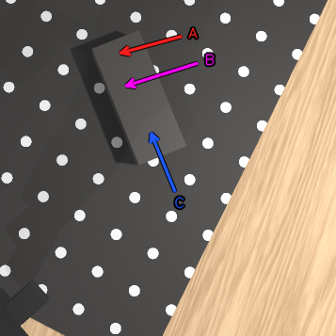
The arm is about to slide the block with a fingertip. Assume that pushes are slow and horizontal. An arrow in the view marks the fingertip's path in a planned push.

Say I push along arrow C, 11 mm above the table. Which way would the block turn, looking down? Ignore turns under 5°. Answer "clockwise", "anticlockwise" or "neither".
neither
